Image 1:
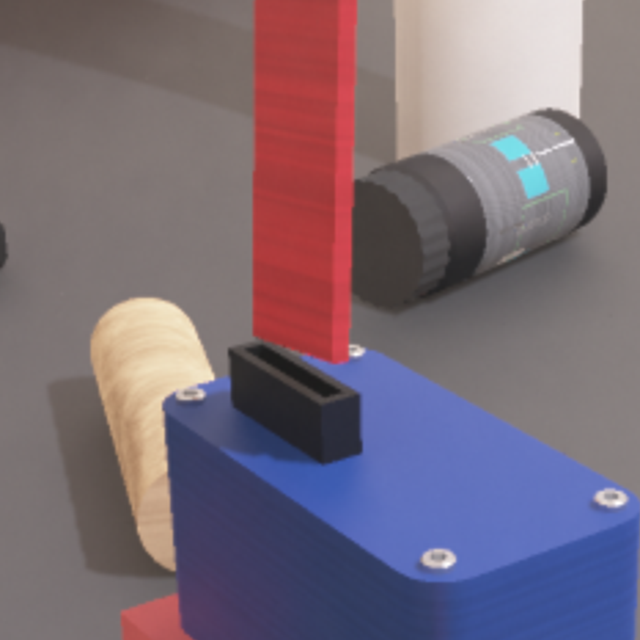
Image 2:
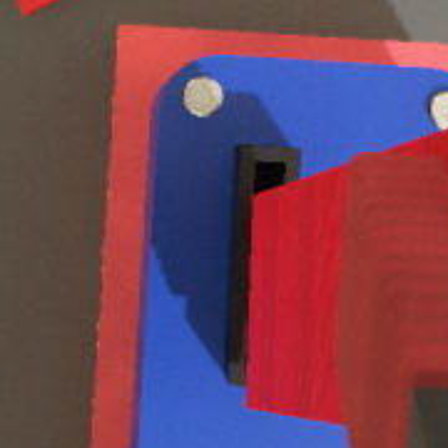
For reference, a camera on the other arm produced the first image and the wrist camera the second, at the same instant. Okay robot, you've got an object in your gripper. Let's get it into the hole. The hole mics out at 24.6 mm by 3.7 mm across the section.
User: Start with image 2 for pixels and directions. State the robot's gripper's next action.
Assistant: Tilt the object's tail end 9 degrees left and 7 degrees down in the image, pivoting on its tip. Shift the object 1.0 mm right and 3.6 mm up in the image. Then guide it straight in.
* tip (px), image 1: [299, 349]
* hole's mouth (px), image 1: [292, 370]
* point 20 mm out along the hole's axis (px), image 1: [287, 250]
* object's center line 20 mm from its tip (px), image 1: [301, 221]
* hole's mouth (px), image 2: [265, 265]
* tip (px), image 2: [261, 300]
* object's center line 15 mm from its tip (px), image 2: [295, 297]
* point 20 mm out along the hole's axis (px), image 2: [283, 281]
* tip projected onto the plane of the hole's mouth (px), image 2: [257, 296]
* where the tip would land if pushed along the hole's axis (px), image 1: [300, 378]
